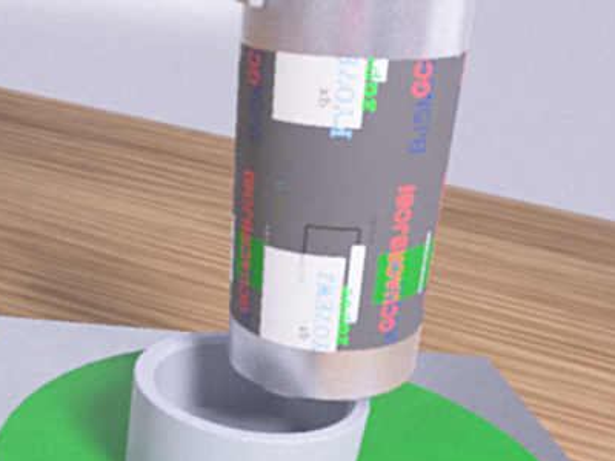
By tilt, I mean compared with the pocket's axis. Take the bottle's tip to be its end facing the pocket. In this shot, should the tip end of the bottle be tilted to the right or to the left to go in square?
It should be tilted to the left.
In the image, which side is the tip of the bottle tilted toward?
Right
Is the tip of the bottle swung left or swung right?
It's swung right.
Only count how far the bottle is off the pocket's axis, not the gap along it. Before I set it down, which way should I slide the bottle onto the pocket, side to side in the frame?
Left
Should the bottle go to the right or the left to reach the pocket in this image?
The left
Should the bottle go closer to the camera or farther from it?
Closer
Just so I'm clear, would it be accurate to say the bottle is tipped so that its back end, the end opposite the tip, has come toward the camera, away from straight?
Yes
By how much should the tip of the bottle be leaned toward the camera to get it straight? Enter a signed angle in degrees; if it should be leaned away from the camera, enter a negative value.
2°
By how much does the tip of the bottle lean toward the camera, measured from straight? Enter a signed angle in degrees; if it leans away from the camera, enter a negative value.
-2°
